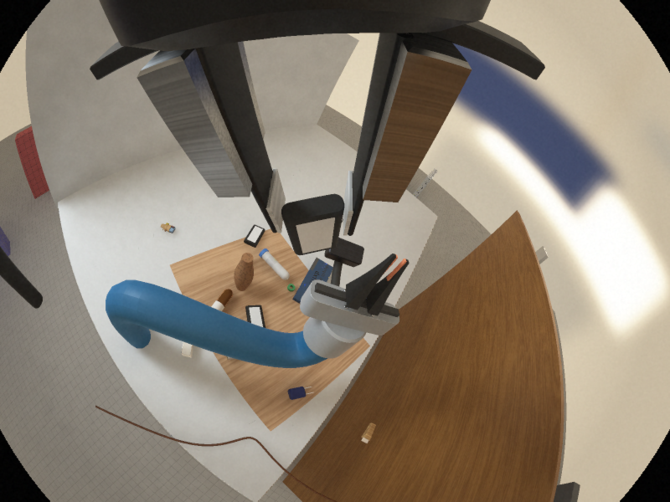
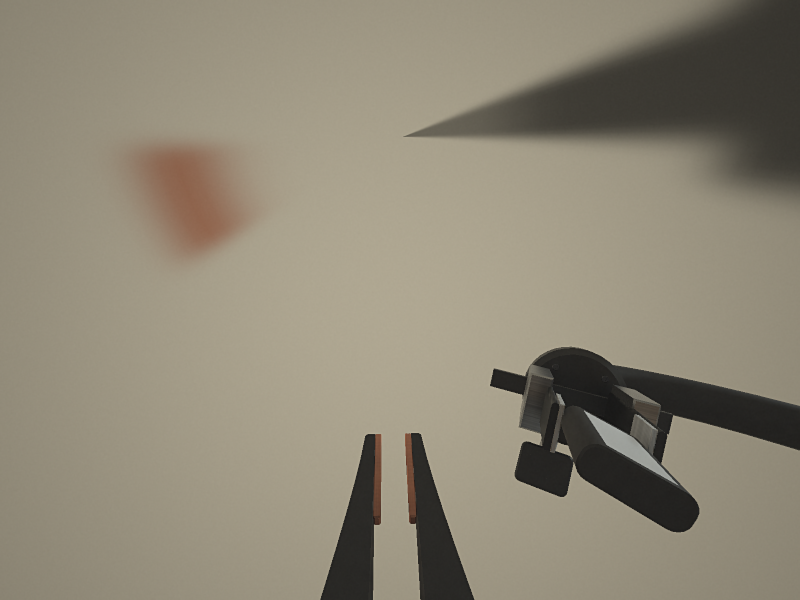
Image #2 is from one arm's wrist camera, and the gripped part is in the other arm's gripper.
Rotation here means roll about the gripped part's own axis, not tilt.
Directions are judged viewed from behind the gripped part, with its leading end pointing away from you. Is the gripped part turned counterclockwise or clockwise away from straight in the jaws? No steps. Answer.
Counterclockwise
